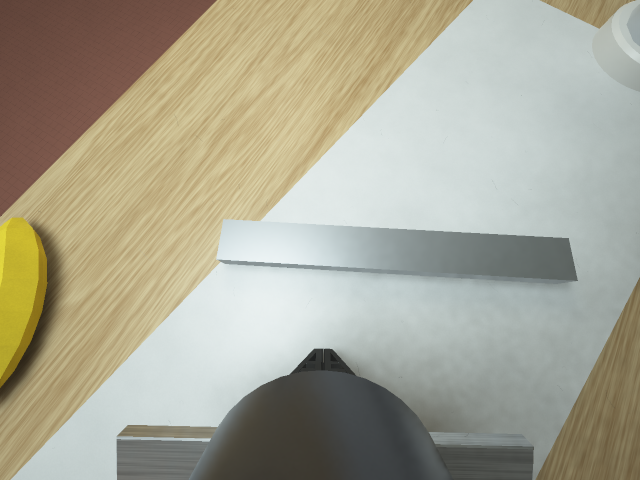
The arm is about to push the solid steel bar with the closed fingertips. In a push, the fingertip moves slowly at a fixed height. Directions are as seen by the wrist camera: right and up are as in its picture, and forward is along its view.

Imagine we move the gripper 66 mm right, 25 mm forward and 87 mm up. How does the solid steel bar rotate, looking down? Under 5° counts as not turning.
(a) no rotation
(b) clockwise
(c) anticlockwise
a

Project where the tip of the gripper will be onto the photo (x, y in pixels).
(413, 218)

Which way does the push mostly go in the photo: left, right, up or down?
up

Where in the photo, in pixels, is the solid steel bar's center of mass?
(390, 251)

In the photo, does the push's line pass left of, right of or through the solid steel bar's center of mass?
Through it

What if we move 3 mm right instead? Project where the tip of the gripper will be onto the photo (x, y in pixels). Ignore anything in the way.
(327, 352)

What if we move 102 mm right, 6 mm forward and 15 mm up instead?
(478, 326)

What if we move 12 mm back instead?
(323, 361)
